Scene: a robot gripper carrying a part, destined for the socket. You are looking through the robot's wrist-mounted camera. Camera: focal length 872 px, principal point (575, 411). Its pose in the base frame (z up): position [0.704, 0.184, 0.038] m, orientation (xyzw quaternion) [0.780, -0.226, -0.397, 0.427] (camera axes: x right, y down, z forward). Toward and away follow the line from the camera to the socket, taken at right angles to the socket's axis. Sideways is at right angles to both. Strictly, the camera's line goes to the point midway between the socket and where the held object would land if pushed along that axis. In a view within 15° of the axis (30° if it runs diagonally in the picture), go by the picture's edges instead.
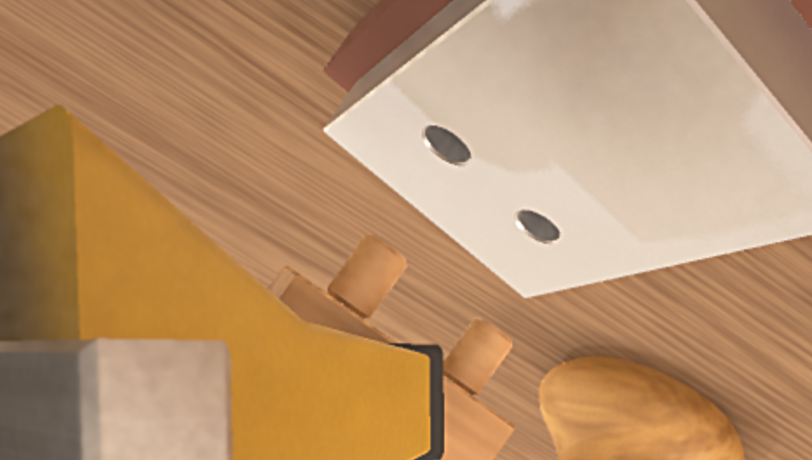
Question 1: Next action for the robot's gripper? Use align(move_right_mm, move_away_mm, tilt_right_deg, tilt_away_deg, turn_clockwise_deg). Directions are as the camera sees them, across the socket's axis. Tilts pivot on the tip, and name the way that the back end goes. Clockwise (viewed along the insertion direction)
align(-1.2, 6.6, 5, -17, 2)
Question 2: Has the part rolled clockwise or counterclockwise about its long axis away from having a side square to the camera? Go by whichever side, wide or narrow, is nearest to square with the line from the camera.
Clockwise
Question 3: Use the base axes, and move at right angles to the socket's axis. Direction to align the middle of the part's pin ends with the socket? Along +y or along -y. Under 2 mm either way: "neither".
neither
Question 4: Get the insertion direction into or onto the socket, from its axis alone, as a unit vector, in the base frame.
[0.00, 0.00, -1.00]
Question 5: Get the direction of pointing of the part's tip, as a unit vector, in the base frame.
[0.30, 0.01, -0.95]
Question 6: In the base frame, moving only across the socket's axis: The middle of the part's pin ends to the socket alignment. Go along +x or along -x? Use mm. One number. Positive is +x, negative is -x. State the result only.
-6.7
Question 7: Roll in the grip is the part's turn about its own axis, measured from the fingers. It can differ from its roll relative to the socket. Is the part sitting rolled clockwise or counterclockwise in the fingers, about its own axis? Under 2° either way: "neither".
Counterclockwise
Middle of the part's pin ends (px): (444, 289)
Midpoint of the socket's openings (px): (493, 188)
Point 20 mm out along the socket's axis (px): (425, 302)
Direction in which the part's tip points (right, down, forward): [0.58, -0.82, 0.05]
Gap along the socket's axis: 19.6 mm
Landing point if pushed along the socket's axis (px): (513, 172)
